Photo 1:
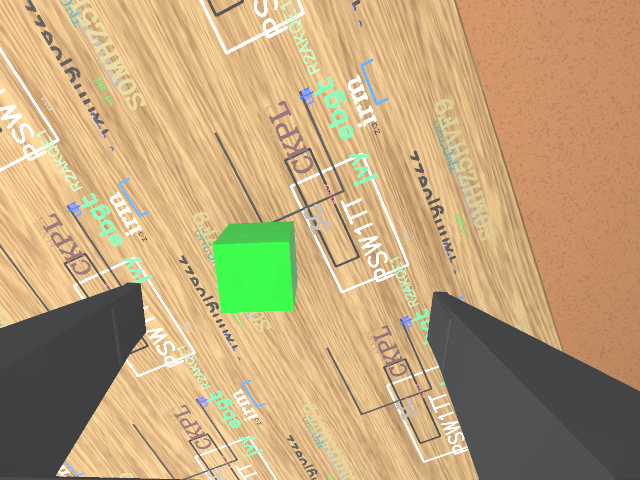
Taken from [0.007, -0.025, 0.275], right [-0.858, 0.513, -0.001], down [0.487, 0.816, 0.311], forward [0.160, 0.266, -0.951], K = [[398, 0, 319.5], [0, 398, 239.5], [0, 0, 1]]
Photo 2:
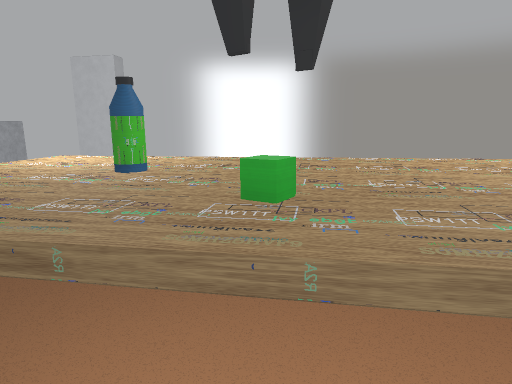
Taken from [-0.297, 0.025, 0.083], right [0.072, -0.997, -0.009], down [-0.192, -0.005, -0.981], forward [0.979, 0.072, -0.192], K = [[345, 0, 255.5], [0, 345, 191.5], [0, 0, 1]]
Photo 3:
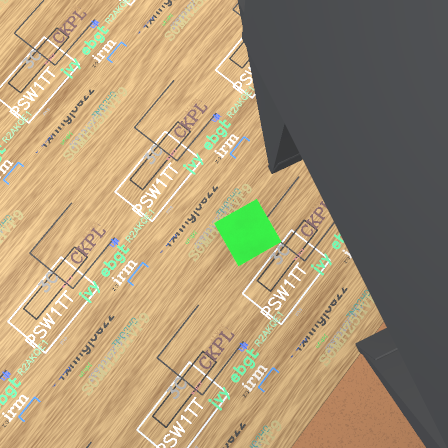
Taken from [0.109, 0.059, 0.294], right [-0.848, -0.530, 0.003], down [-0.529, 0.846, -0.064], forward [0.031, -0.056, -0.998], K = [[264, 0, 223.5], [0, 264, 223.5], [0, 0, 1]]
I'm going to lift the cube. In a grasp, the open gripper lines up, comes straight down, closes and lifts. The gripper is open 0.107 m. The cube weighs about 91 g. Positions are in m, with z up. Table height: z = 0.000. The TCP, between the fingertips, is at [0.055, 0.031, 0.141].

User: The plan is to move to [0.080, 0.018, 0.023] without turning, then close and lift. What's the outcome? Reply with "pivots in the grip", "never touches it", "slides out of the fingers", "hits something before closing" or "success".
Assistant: success

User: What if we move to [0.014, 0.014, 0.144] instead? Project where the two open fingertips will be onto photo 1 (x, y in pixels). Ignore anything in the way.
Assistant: [204, 220] and [518, 230]

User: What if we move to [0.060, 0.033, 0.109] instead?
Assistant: [167, 283] and [402, 290]
